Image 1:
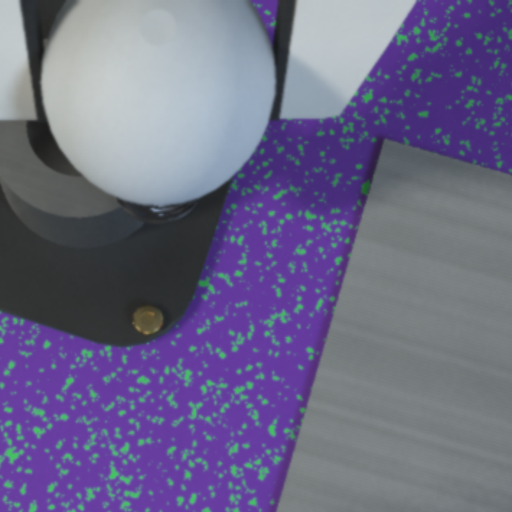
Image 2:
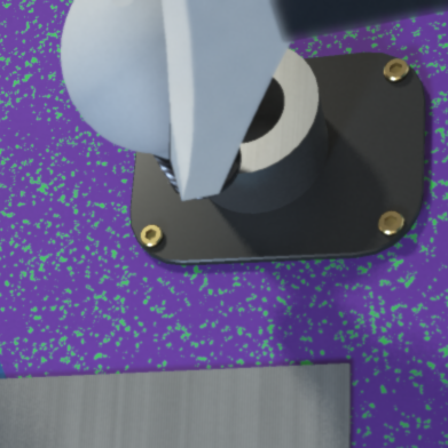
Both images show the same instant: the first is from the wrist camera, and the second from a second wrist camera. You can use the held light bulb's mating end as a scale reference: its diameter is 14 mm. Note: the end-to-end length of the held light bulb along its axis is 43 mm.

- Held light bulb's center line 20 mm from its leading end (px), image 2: (172, 98)
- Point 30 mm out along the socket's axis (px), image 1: (60, 23)
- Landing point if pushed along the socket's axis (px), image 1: (158, 189)
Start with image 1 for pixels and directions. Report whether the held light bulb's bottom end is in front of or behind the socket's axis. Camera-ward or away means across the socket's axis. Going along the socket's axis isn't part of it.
In front
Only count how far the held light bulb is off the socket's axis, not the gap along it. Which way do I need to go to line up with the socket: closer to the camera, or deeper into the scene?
Deeper into the scene.
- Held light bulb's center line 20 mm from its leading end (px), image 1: (158, 119)
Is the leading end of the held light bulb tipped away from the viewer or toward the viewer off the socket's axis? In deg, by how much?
0°
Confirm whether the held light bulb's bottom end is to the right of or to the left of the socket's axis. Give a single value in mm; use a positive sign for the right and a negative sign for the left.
10.7
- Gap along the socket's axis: 4.7 mm
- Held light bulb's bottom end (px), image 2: (204, 165)
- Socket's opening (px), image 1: (77, 125)
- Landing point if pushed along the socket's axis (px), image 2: (210, 178)
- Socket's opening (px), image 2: (244, 106)
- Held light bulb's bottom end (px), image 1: (158, 177)
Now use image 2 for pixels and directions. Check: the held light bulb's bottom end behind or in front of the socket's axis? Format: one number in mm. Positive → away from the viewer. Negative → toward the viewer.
-10.7
